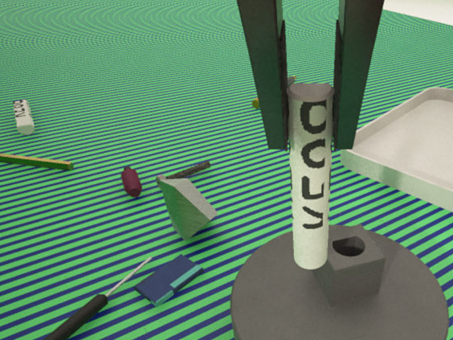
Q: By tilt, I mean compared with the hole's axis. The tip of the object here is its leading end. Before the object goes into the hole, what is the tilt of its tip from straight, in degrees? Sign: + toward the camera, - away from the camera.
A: -6°

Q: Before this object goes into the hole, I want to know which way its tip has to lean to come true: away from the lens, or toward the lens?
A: Toward the lens

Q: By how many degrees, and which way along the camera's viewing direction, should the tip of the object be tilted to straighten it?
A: 6° toward the camera

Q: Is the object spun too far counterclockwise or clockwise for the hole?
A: Clockwise

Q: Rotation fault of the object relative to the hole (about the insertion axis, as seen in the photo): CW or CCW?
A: CW

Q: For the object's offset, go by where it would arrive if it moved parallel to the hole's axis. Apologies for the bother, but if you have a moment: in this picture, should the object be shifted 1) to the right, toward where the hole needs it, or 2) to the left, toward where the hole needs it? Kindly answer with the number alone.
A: 1

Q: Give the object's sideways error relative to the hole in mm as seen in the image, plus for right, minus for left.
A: -15.7 mm

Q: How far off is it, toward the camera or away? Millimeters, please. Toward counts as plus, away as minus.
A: +19.4 mm
